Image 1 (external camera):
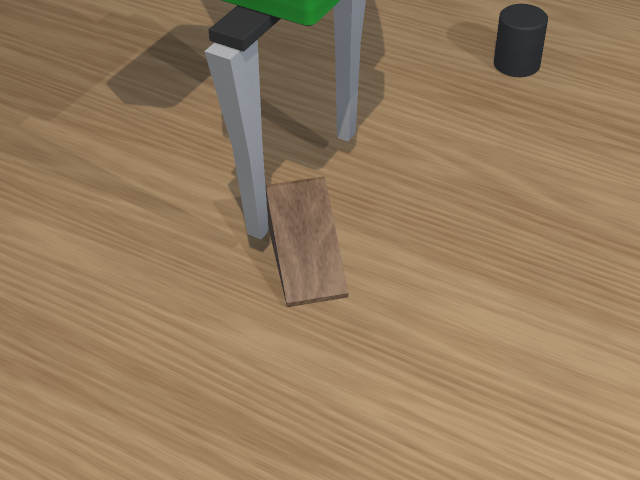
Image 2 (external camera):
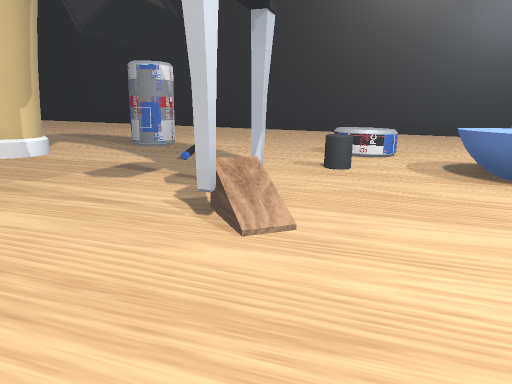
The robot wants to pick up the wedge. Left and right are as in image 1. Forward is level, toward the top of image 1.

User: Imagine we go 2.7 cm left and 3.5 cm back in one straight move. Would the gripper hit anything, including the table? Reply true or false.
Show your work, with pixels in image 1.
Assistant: Path of the gripper's tip: (304, 183) to (247, 232)
Height above the table: 1.5 cm to 1.5 cm
Nothing is in the way.
Answer: false
